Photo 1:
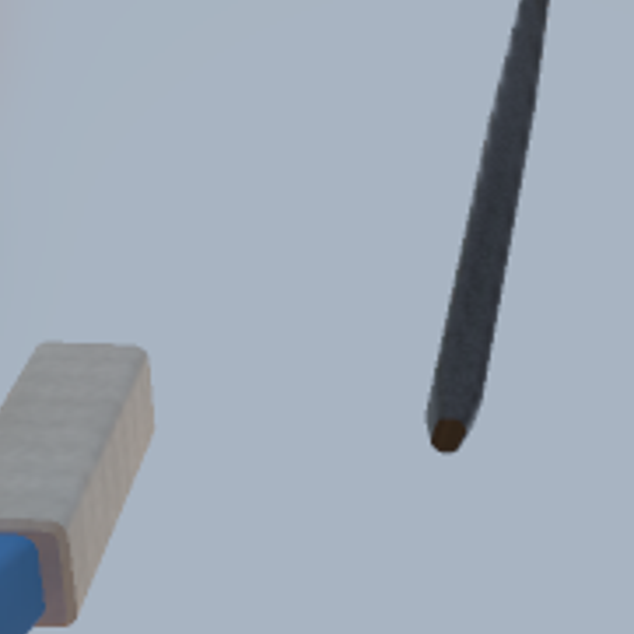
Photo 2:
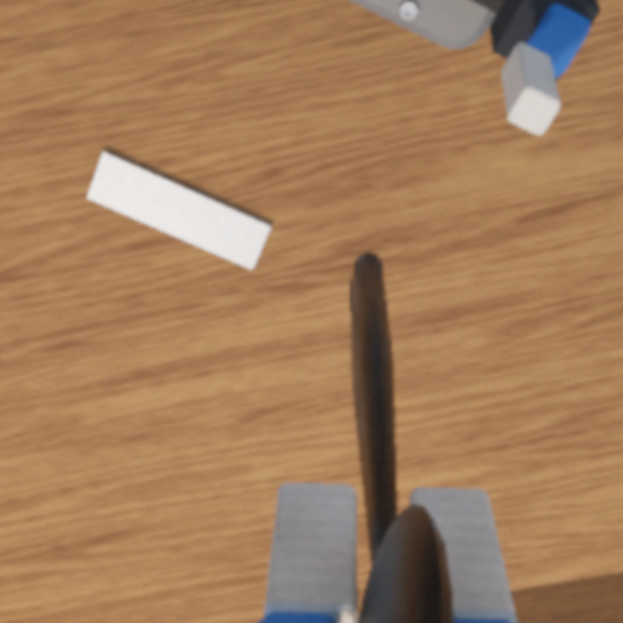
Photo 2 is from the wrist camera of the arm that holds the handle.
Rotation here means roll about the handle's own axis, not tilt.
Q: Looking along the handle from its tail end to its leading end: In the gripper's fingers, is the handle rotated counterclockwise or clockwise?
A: clockwise

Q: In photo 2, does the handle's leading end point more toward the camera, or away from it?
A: away

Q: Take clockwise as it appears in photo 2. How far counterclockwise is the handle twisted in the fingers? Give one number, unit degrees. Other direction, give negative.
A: -10
